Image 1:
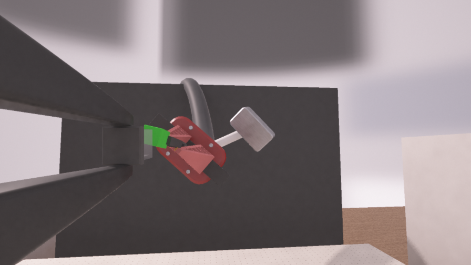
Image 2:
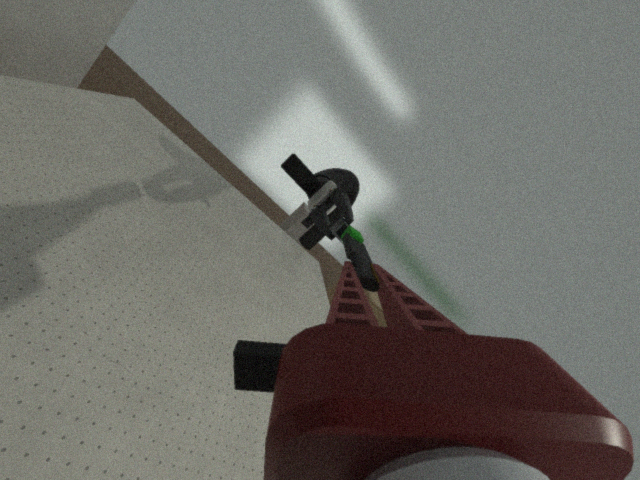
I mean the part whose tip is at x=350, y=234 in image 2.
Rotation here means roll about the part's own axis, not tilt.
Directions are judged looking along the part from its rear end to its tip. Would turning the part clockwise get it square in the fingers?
no
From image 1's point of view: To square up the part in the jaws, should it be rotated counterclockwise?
no
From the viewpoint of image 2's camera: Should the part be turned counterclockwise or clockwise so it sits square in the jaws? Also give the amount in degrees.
counterclockwise, 28°
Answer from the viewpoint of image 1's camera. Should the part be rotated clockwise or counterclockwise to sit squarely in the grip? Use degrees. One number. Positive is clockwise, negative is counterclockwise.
+28
